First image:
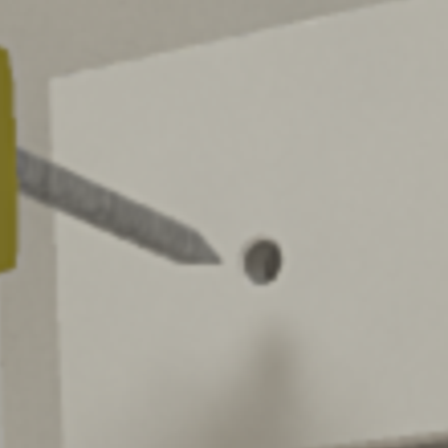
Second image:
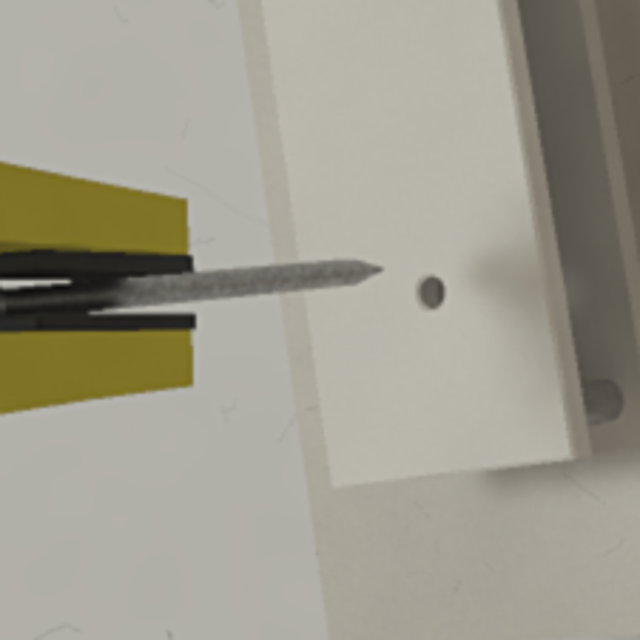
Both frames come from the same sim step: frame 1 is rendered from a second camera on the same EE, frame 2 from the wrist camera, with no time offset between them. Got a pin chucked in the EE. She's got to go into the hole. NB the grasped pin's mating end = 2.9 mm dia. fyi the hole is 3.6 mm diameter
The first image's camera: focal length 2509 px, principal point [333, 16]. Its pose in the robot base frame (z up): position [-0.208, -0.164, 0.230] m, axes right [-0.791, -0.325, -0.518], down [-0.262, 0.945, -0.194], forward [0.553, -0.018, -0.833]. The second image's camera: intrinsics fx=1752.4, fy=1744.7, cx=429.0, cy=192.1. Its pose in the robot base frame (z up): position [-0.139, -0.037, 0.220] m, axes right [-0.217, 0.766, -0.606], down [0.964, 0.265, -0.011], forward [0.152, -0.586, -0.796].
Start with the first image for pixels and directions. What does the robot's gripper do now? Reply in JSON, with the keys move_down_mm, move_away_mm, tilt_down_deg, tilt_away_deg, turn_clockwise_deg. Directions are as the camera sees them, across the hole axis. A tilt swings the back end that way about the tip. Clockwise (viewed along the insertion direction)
{"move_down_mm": -0.6, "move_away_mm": 2.9, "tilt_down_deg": 8, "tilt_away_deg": -4, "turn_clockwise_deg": 0}
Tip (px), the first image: [220, 261]
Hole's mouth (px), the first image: [260, 262]
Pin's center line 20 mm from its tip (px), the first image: [53, 186]
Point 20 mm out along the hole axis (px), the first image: [109, 230]
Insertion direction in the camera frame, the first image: [0.52, 0.19, 0.83]
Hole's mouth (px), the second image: [430, 292]
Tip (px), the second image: [382, 269]
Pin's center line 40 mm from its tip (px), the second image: [58, 299]
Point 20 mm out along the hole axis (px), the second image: [312, 299]
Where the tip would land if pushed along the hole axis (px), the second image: [437, 267]
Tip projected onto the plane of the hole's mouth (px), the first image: [289, 275]
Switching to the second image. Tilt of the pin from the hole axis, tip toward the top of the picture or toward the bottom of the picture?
Up
